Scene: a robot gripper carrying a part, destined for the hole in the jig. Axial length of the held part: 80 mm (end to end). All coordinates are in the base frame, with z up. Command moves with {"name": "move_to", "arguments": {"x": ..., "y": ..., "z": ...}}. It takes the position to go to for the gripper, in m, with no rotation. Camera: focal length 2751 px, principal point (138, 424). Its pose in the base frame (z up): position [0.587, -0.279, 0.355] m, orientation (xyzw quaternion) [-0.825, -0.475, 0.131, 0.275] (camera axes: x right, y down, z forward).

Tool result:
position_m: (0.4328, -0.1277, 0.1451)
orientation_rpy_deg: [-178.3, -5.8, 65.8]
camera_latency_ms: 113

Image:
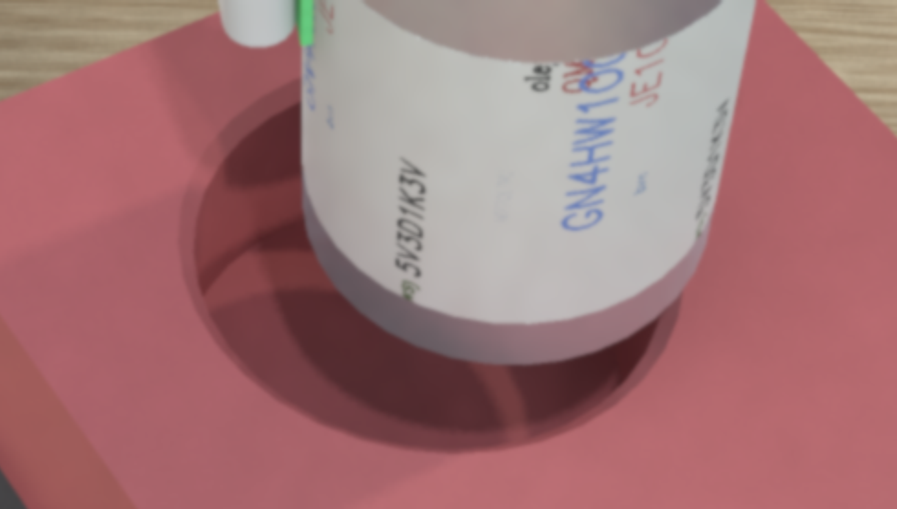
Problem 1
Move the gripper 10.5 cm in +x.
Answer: {"name": "move_to", "arguments": {"x": 0.5378, "y": -0.1277, "z": 0.1451}}
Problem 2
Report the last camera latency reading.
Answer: 113 ms
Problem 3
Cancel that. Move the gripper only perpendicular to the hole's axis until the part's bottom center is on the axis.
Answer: {"name": "move_to", "arguments": {"x": 0.4300, "y": -0.1356, "z": 0.1451}}
